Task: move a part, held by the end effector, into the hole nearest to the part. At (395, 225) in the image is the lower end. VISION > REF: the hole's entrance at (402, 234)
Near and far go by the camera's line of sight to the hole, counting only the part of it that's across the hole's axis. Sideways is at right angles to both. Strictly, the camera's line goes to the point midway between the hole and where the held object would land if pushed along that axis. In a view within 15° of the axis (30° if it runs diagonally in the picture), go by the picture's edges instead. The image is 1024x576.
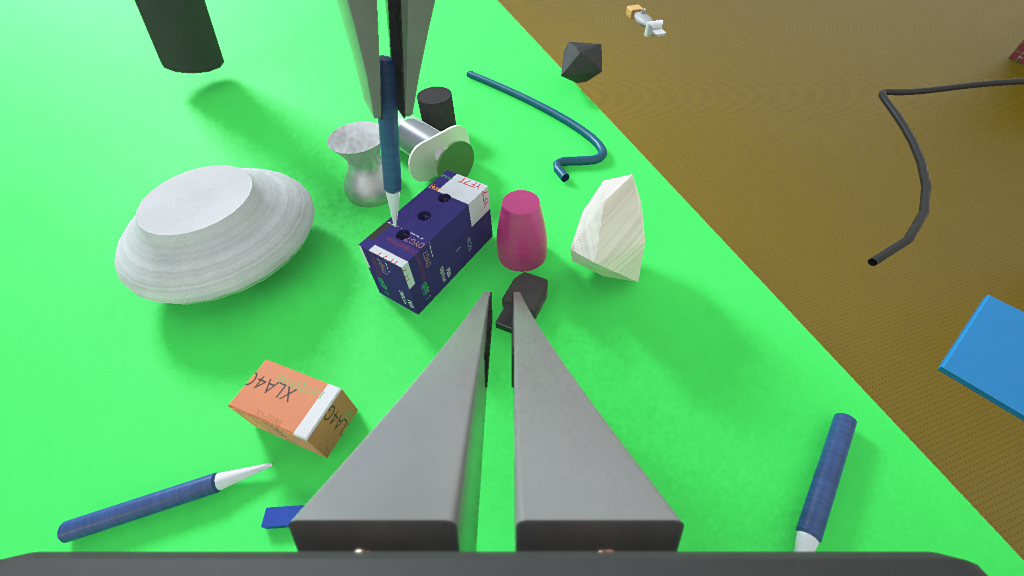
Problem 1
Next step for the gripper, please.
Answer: Swing the part's upper end 12 degrees left and 2 degrees to the near side, pivoting on its lower end. Move the part 2.0 mm right and 3.3 mm to the near side. Then push it straight in.
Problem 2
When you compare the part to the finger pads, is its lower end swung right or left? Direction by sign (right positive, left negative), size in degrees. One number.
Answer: 0
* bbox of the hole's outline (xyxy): [395, 229, 410, 239]
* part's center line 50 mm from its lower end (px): (387, 113)
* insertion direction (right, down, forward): [0.04, 0.63, 0.78]
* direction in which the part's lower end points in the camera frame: [-0.14, 0.70, 0.70]
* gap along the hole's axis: 3.1 mm
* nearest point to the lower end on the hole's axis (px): (401, 229)
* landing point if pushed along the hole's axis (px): (396, 231)
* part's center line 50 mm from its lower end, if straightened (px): (359, 120)
